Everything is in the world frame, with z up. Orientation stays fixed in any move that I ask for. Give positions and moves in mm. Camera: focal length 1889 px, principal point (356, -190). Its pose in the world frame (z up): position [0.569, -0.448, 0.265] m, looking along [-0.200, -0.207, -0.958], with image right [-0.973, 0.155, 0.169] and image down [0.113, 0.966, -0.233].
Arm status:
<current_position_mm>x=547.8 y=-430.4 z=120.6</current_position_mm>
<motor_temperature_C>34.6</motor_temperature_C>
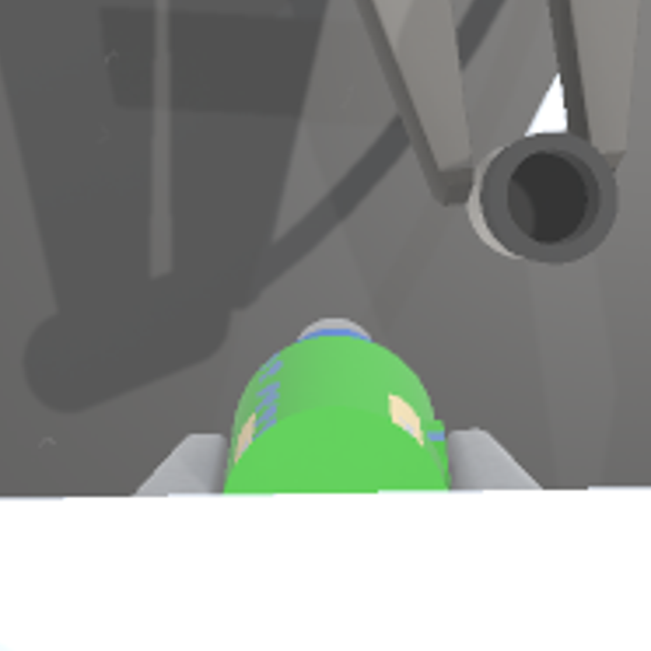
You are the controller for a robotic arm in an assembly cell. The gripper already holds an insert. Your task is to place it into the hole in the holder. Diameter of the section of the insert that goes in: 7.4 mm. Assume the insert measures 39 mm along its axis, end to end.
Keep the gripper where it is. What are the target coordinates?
x=547.8 y=-430.4 z=120.6
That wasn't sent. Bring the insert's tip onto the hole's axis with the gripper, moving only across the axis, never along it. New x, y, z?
x=526.3 y=-441.0 z=123.9
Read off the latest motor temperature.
34.6 C
